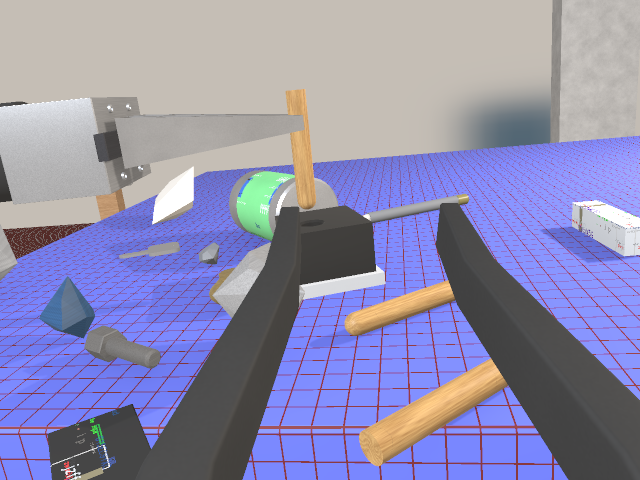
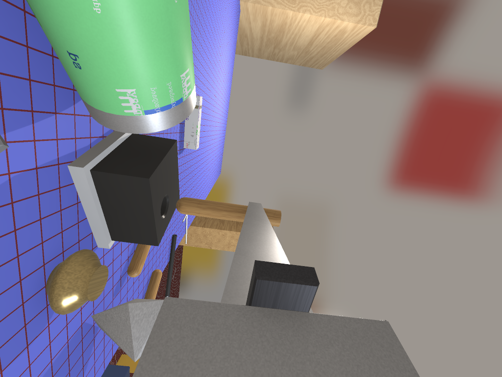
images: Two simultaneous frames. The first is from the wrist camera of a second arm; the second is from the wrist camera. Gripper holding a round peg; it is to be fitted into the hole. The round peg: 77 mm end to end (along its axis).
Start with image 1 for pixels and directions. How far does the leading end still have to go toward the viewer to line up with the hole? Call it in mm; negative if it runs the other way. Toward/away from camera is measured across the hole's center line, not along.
3.9
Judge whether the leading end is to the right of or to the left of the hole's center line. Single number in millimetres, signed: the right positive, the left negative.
-1.6
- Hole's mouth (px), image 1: (311, 223)
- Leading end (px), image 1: (307, 209)
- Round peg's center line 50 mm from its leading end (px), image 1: (299, 133)
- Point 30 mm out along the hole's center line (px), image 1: (306, 178)
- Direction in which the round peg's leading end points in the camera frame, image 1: [0.09, 0.96, 0.27]
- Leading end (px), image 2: (176, 204)
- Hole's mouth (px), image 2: (165, 206)
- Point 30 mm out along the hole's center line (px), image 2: (205, 211)
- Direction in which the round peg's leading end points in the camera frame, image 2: [-0.99, -0.14, -0.07]
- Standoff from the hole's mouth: 8.8 mm
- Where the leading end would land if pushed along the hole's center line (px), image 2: (164, 202)
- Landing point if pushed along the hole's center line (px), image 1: (309, 221)
